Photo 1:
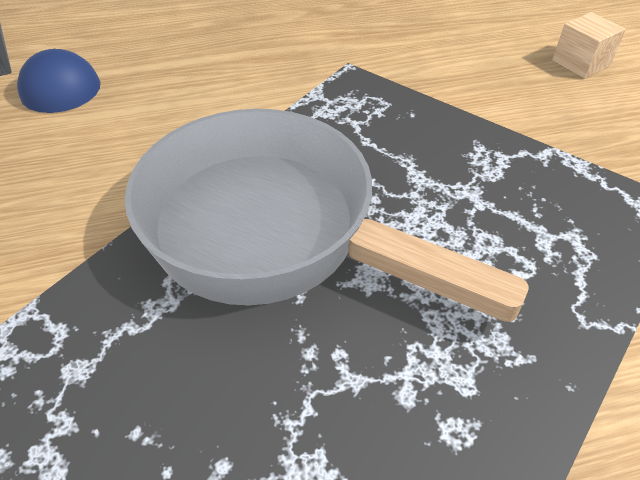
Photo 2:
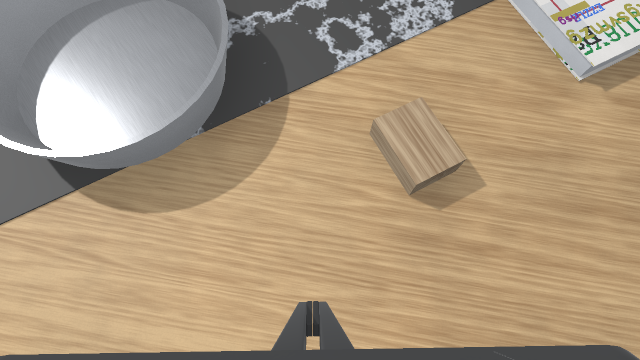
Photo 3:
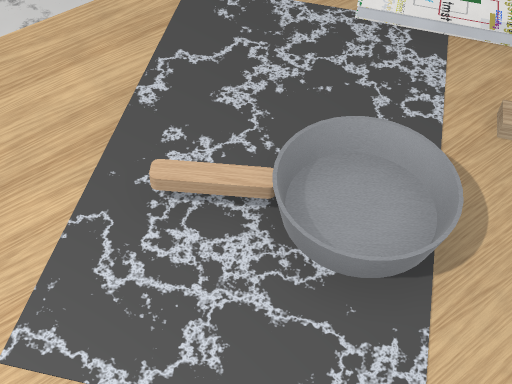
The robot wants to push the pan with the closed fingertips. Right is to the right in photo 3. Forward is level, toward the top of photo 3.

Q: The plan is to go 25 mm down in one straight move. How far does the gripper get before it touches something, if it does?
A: All the way
